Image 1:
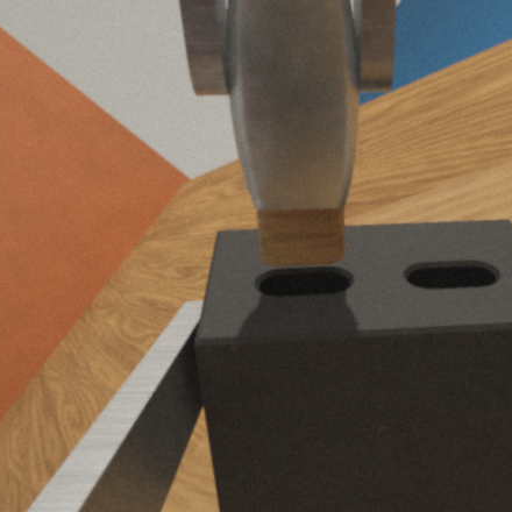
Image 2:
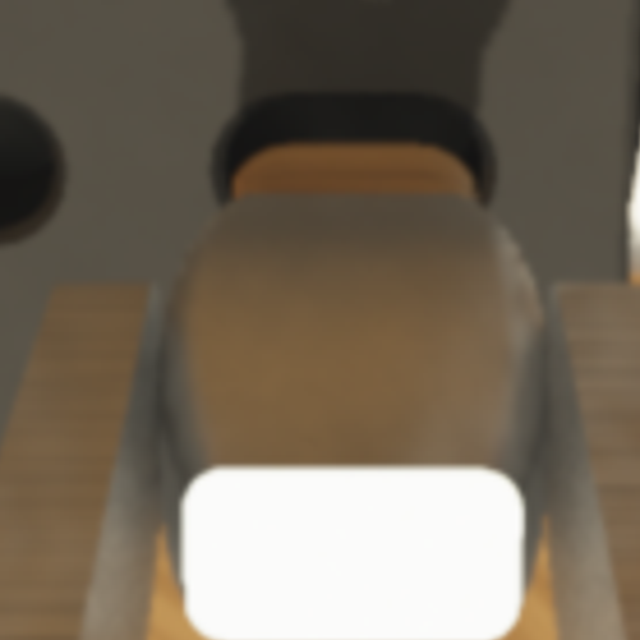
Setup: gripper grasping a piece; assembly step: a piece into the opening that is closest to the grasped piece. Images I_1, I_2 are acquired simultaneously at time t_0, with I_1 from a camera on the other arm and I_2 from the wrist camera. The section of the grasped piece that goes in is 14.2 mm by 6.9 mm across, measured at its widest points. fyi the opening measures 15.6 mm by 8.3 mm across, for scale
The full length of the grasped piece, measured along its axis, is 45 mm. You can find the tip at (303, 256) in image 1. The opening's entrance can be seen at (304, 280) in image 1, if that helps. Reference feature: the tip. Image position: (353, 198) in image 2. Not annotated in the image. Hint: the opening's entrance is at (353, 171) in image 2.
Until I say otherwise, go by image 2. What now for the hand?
It's lined up and straight, so slide it straight in.
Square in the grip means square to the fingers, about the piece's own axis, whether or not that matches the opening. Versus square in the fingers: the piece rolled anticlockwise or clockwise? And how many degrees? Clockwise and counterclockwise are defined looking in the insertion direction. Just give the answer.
0°
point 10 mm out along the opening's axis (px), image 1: (301, 228)
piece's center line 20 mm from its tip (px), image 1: (297, 141)
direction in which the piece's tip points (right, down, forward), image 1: [-0.01, 0.86, 0.52]
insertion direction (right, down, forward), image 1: [-0.01, 0.86, 0.52]
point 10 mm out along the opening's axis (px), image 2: (353, 230)
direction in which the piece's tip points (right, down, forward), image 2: [0.02, -0.39, 0.92]
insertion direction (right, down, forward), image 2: [0.02, -0.39, 0.92]
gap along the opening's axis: 0.0047 m
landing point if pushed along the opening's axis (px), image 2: (353, 171)
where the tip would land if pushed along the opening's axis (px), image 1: (304, 280)
